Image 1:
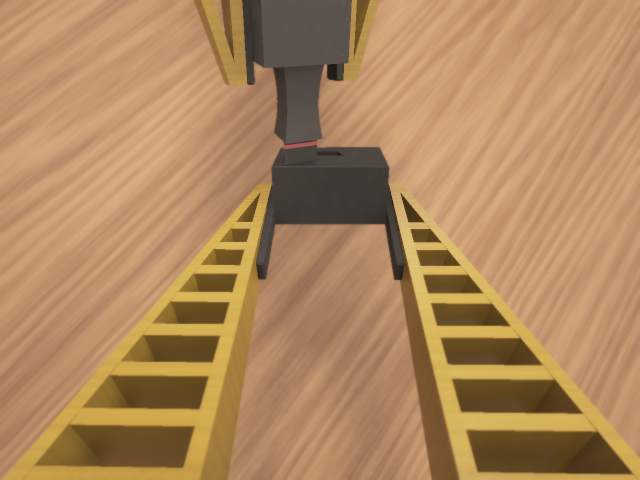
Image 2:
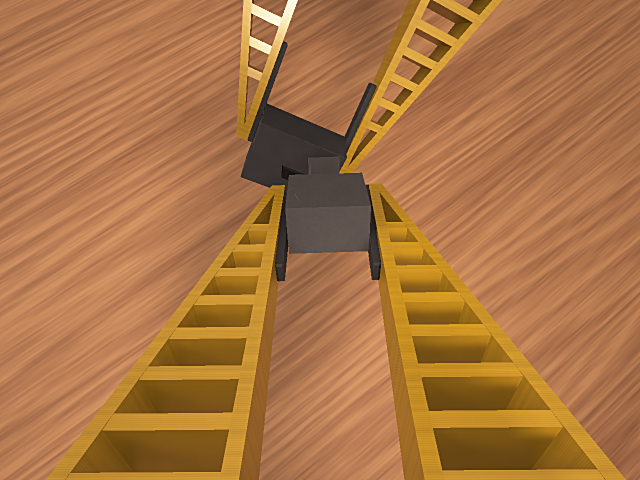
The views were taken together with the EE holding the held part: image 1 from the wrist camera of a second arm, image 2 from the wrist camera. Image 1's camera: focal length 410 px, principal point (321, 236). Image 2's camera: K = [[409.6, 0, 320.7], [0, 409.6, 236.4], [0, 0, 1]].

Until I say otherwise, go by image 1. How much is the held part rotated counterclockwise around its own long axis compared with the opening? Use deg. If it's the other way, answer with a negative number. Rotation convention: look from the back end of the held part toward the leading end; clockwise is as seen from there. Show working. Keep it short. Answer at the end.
Across its leading end, its midline runs from (282, 162) to (313, 157)
Matched to the opening, that would run from (281, 159) to (314, 160)
So it's rolled about 26° counterclockwise
Answer: +26

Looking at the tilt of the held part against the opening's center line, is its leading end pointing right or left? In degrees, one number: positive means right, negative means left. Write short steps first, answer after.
Leading end at (298, 160)
30 mm back along its center line: (297, 33)
If it were straight, that would be at (294, 32)
The difference has a component of 3.5 px right
At about 4.41 px/mm, that's 3.5 / 4.41 = 0.8 mm
Its back end leans asin(0.8 / 30) = 2° that way, so its leading end points left
Answer: -2

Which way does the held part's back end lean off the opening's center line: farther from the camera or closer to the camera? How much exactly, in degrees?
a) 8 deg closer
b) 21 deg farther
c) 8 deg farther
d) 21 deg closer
a

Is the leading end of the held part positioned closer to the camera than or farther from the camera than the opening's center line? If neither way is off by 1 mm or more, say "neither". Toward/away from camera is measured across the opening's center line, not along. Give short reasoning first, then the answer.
Image 1: leading end at (298, 160), opening at (325, 153)
Image 2: leading end at (323, 162), opening at (293, 176)
Let g be the gap along the axis, d the offset away from image 1's camera, and s the offset to the right in image 1
s ≈ -7.5 mm
In image 1 it looks -1.7 mm out along the axis: 0.97 g + 0.24 d + 0.01 s = -1.7
In image 2 it looks -5.6 mm out along the axis: 0.52 g + 0.83 d - 0.21 s = -5.6
Solving: g = 0.5 mm, d = -9.0 mm
Answer: Closer
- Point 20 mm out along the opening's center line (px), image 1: (325, 77)
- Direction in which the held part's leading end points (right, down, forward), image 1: [-0.02, 0.84, 0.54]
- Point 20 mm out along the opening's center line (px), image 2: (289, 210)
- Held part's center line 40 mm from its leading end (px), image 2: (328, 223)
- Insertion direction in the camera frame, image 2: [0.00, -0.64, 0.77]
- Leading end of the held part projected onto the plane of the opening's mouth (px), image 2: (323, 161)
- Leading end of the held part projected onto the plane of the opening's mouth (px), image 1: (298, 162)

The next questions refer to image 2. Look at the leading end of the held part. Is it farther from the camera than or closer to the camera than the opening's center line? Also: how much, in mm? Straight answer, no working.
Closer, 6.2 mm

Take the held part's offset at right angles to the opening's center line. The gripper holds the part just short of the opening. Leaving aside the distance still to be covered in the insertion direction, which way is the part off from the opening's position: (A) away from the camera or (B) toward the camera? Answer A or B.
B

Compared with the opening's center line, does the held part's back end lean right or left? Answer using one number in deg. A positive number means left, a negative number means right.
-1
